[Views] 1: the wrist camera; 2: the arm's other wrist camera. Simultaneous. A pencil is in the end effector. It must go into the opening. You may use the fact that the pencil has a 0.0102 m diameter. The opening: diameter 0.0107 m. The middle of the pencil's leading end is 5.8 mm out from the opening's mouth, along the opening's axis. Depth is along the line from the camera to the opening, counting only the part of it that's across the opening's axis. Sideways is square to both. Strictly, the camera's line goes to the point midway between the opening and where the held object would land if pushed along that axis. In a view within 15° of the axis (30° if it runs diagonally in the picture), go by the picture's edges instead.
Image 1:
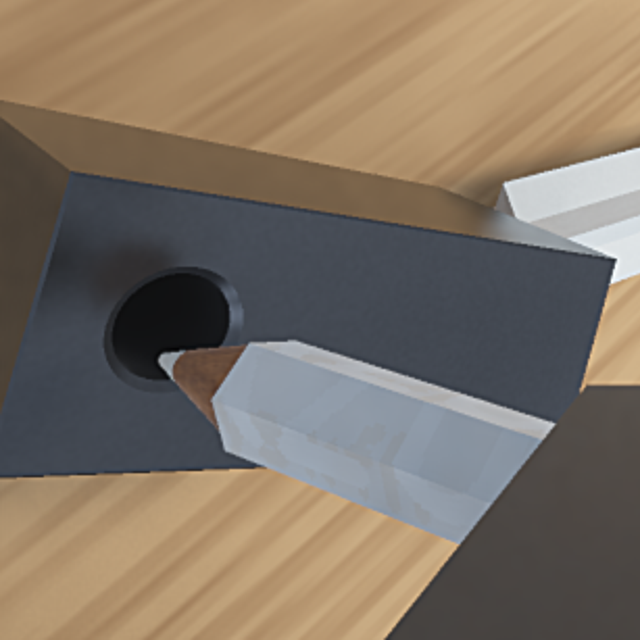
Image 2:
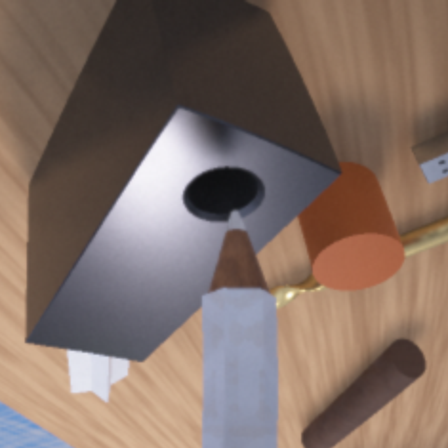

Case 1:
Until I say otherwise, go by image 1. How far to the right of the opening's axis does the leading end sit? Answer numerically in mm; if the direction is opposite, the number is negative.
-2.9
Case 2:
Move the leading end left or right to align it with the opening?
Right
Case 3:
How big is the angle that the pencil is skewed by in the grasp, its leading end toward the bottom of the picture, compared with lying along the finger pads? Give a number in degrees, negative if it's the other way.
-2
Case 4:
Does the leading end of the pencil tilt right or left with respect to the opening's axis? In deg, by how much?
20° left
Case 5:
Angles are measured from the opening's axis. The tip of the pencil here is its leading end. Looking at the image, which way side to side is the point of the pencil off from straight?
Left
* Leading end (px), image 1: [164, 359]
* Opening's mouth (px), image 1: [176, 329]
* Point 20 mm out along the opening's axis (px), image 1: [258, 406]
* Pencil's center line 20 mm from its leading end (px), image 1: [329, 418]
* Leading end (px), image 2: [235, 212]
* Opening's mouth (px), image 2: [224, 195]
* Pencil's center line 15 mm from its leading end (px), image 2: [239, 316]
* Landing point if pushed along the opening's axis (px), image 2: [228, 182]
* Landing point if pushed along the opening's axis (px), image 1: [143, 338]
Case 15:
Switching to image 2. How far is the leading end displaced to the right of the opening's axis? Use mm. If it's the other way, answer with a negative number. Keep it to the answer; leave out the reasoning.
1.0
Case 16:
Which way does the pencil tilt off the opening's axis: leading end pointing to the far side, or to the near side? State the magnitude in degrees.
18° to the near side
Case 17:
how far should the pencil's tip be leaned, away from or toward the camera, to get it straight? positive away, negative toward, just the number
+18°
